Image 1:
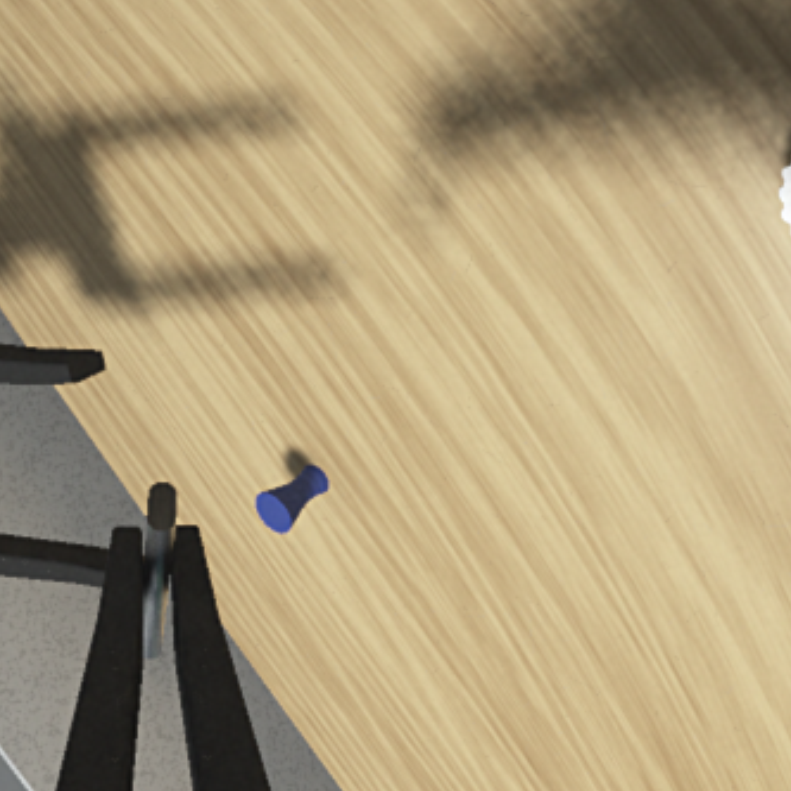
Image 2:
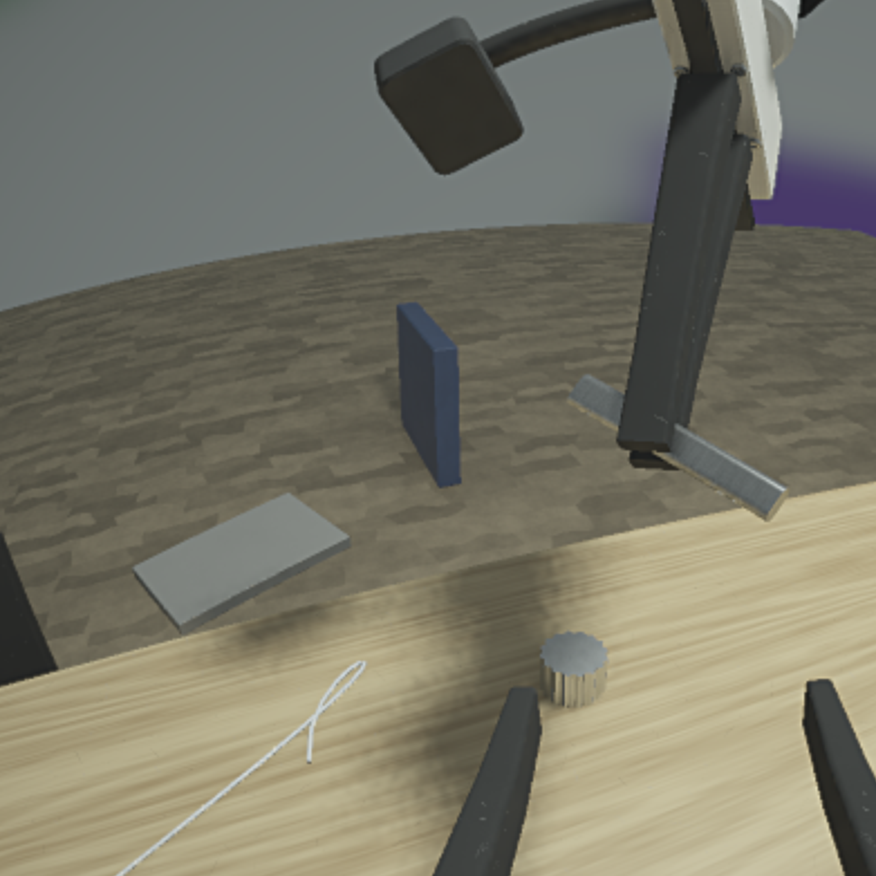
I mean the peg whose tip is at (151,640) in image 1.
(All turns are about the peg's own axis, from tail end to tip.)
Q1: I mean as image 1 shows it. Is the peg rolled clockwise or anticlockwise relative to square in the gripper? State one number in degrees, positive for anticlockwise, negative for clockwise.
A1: -4
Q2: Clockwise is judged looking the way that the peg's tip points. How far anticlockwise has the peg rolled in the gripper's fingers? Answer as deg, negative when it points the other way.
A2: -4
